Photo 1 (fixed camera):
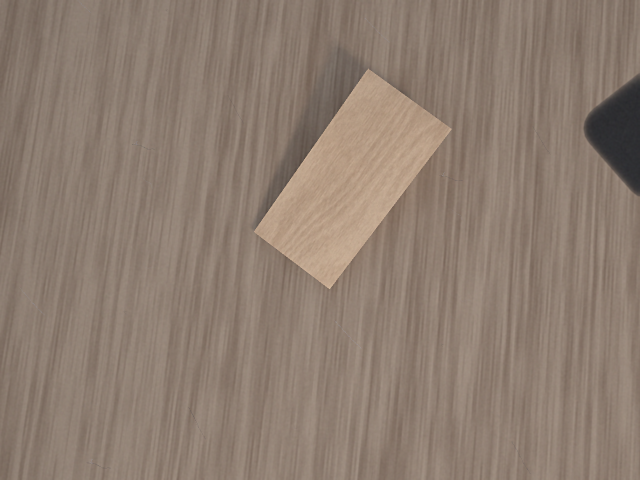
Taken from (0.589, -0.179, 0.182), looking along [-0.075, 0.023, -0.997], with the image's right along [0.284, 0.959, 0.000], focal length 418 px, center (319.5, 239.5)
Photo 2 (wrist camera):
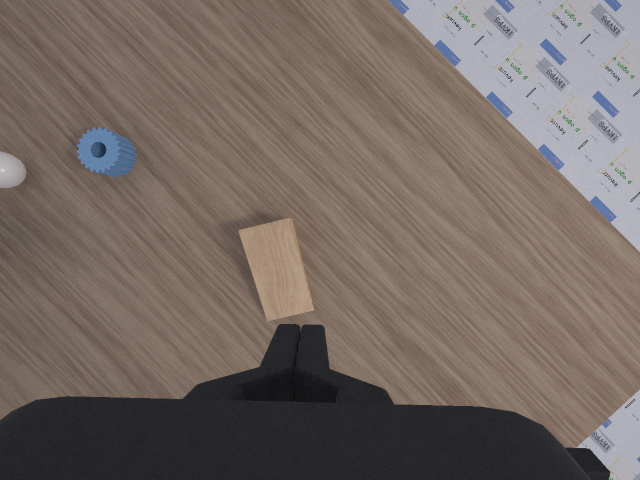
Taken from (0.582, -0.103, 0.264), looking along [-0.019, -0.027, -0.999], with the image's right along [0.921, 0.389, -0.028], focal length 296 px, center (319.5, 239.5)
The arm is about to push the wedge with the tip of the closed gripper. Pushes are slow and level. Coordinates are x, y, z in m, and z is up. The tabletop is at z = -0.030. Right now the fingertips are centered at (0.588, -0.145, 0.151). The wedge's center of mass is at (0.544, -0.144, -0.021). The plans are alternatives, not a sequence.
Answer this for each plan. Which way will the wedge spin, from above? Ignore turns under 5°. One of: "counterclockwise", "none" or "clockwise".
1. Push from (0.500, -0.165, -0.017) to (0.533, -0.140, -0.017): clockwise
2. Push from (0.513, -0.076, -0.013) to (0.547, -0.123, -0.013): clockwise
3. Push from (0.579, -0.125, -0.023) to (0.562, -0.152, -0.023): clockwise
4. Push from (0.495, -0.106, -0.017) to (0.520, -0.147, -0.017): counterclockwise
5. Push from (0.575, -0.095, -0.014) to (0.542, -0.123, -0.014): counterclockwise
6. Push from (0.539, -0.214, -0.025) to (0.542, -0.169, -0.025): counterclockwise
